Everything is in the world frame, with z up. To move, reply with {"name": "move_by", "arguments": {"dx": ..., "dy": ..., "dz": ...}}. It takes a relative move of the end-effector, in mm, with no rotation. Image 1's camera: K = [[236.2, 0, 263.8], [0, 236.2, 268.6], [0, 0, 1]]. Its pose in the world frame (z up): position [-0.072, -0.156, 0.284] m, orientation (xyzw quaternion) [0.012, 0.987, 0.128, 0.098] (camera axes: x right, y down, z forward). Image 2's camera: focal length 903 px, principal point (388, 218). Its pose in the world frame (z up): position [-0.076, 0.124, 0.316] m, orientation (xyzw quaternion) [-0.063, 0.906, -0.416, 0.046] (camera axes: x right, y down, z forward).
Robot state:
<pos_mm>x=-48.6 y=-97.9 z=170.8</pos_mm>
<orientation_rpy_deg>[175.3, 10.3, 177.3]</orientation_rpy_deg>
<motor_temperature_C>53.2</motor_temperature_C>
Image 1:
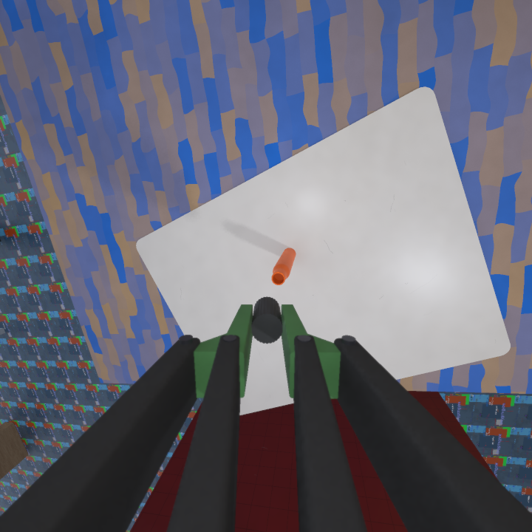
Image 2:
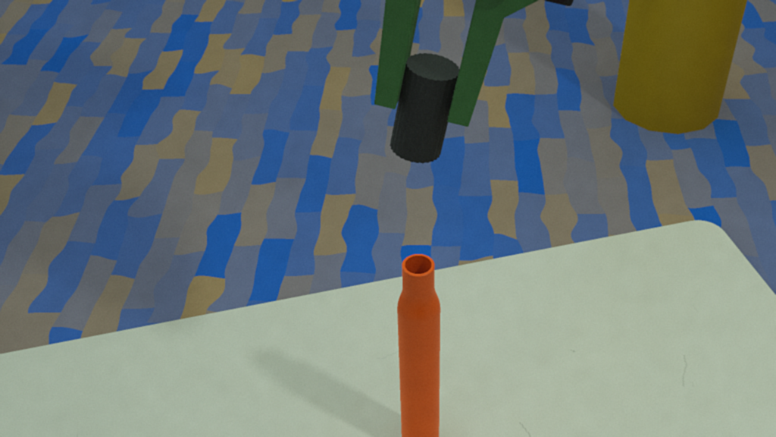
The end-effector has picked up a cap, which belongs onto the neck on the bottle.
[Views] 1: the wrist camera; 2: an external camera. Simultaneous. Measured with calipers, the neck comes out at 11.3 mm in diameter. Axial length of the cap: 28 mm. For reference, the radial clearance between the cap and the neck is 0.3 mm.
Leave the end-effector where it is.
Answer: {"name": "move_by", "arguments": {"dx": 0.0, "dy": 0.0, "dz": 0.0}}

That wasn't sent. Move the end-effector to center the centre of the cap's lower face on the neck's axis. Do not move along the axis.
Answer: {"name": "move_by", "arguments": {"dx": 0.0, "dy": -3.3, "dz": 0.0}}
